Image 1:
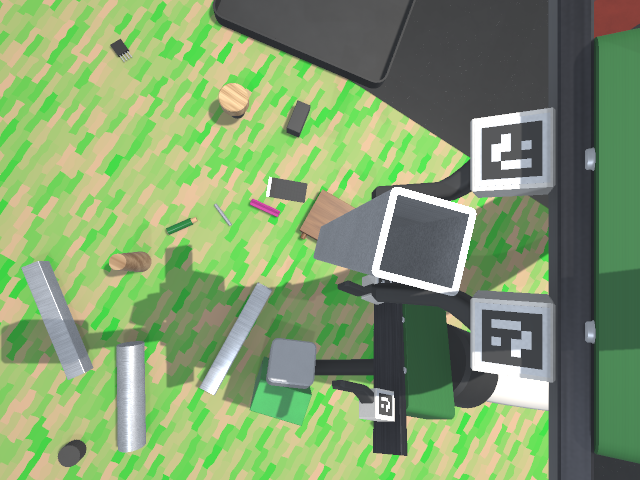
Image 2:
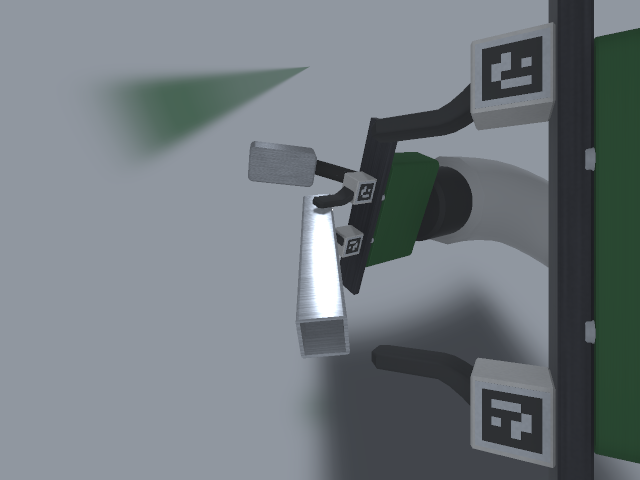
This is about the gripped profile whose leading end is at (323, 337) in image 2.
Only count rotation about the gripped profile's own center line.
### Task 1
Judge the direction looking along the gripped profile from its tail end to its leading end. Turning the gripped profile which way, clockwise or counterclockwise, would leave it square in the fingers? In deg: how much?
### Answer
Counterclockwise, 15 deg
